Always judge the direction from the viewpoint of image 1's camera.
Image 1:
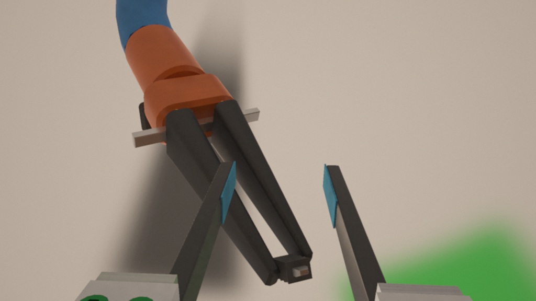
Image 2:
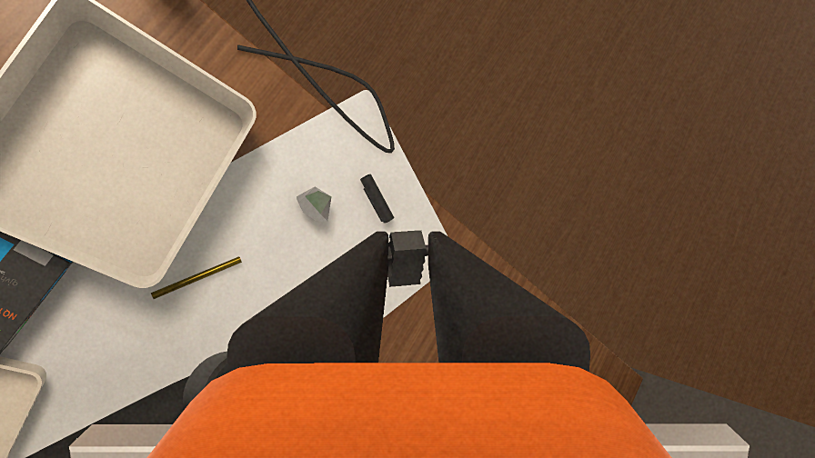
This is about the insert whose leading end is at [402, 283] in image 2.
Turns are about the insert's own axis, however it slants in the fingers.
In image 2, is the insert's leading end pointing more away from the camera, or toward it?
away
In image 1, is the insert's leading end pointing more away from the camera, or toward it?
toward
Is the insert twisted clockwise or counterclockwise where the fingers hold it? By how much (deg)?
clockwise, 10 degrees
